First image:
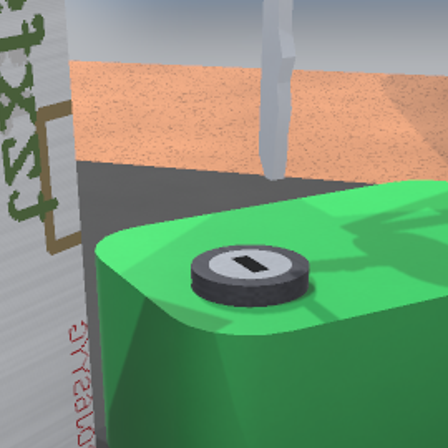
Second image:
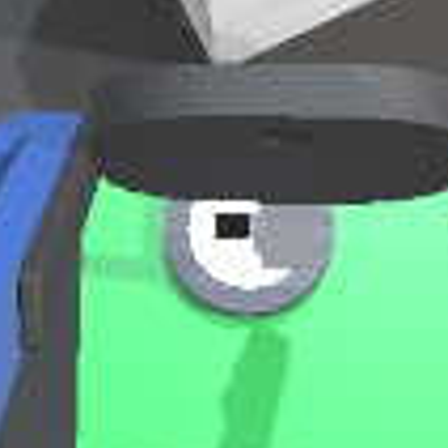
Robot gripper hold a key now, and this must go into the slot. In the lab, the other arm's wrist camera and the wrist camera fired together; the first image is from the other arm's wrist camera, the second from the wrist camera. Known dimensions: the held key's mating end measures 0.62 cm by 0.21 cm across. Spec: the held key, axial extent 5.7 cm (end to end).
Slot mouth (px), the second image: (249, 227)
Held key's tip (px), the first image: (274, 177)
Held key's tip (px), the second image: (277, 260)
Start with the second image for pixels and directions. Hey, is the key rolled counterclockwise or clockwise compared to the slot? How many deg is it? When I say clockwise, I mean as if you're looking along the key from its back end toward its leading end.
0.8° clockwise
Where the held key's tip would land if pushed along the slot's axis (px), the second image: (276, 279)
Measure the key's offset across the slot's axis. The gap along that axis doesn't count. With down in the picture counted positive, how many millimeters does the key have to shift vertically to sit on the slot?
-5.3 mm
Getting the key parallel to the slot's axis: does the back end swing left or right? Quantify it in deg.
0.0°
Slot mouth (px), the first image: (250, 264)
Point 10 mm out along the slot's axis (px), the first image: (252, 195)
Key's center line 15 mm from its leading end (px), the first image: (279, 65)
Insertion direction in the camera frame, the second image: [0.03, 0.22, 0.98]
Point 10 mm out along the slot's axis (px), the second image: (248, 207)
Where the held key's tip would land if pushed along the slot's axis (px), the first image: (271, 252)
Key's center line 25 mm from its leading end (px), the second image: (279, 205)
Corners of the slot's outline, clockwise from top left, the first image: (230, 258), (246, 255), (270, 269), (253, 273)
